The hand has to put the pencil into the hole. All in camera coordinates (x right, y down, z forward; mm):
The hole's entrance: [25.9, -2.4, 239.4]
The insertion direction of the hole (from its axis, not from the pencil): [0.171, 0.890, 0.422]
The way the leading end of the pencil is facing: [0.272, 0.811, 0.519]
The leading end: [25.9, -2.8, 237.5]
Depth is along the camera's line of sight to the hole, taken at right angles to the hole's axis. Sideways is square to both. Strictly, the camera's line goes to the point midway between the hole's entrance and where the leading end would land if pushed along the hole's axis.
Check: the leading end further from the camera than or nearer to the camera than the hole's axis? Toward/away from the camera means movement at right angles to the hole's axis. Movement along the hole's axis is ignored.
nearer
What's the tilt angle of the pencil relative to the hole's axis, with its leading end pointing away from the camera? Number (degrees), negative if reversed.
7
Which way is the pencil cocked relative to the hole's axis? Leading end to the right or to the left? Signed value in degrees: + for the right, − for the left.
6
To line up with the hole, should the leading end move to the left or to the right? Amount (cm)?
0.0 cm
